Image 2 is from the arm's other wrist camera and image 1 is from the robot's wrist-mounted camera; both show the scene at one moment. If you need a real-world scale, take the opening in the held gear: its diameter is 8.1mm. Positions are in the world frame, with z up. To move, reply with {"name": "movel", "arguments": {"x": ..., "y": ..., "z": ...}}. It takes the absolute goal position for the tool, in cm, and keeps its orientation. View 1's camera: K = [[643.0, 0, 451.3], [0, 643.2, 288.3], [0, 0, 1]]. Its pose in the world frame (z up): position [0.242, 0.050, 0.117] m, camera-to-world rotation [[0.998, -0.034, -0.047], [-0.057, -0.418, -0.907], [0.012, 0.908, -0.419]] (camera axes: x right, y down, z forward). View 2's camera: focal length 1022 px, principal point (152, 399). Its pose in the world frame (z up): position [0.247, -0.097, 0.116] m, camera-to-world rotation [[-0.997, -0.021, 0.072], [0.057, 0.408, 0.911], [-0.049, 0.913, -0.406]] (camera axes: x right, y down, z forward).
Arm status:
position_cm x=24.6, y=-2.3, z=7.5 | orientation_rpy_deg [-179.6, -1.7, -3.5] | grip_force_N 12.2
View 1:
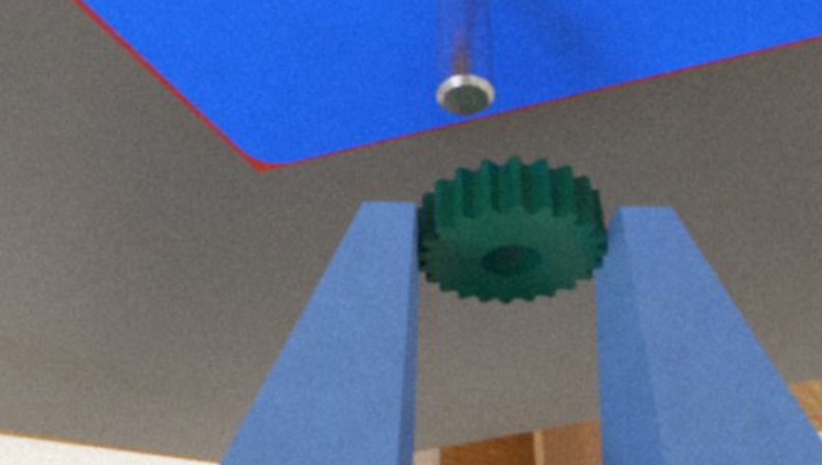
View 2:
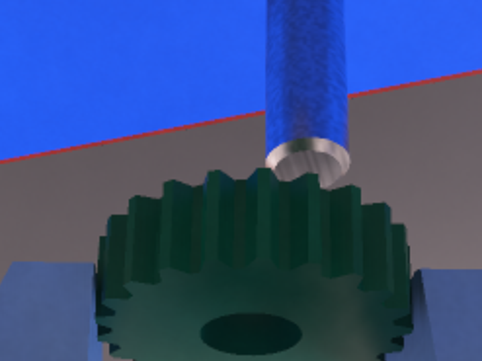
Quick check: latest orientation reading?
[-179.6, -1.7, -3.5]

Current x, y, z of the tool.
x=24.6, y=-2.3, z=7.5

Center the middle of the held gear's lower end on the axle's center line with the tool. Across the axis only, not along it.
{"name": "movel", "arguments": {"x": 24.1, "y": -1.6, "z": 7.5}}

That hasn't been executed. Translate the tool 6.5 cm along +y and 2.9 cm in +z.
{"name": "movel", "arguments": {"x": 24.6, "y": 4.2, "z": 10.4}}
